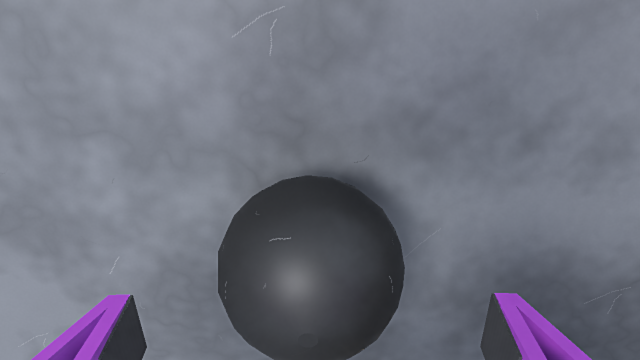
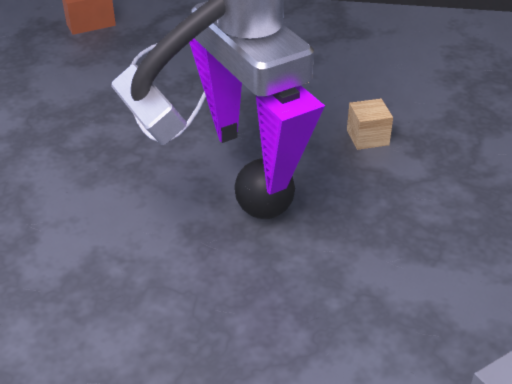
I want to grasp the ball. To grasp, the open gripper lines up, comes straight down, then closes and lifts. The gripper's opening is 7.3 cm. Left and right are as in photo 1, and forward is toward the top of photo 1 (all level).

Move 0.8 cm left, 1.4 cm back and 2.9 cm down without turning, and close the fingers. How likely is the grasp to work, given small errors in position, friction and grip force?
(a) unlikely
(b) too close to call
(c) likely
c

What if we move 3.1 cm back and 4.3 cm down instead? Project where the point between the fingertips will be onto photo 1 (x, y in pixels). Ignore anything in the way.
[316, 290]

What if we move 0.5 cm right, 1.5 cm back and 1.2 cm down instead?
[334, 329]

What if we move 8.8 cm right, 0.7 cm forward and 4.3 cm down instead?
[628, 190]

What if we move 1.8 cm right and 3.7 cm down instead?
[379, 221]
